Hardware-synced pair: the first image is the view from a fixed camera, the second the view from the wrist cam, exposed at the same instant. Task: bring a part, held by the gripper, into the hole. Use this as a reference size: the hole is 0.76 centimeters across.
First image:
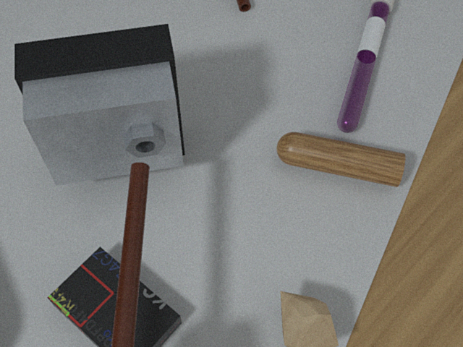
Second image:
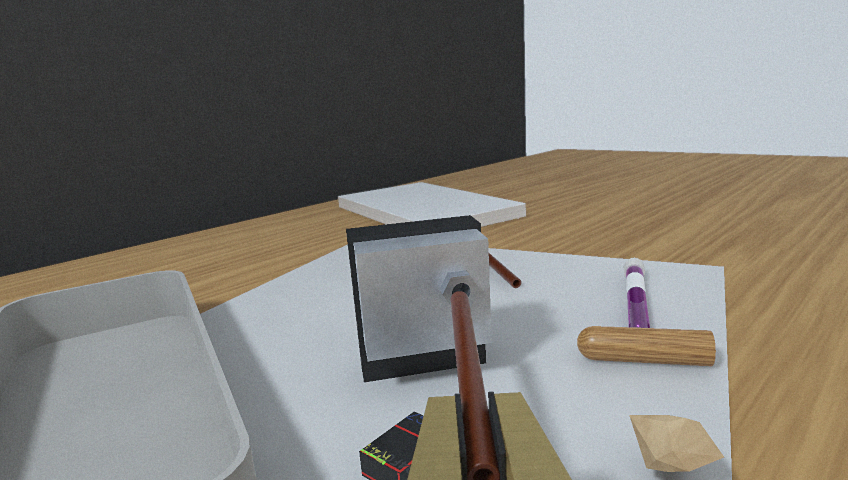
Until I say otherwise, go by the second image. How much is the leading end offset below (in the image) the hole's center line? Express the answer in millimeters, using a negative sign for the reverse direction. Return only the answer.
-0.3

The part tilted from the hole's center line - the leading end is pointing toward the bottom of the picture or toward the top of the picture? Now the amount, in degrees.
Up, 1 deg

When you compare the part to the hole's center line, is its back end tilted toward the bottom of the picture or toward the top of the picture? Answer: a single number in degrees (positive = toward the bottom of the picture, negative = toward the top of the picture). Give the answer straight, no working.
1

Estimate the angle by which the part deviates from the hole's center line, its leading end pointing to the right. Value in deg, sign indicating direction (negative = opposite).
11

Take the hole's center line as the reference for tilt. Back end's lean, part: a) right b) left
b
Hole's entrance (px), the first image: x=145, y=146
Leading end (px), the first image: x=140, y=166
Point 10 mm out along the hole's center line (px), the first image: x=148, y=169
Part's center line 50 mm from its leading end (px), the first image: x=127, y=299
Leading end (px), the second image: x=459, y=299
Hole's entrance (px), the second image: x=461, y=292
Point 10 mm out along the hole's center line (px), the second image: x=467, y=301
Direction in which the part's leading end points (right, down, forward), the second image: [0.01, -0.29, 0.96]
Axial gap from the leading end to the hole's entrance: 8.8 mm
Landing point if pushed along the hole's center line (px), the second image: x=454, y=291
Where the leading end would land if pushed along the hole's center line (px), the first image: x=137, y=147

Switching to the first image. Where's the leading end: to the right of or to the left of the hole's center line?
Left
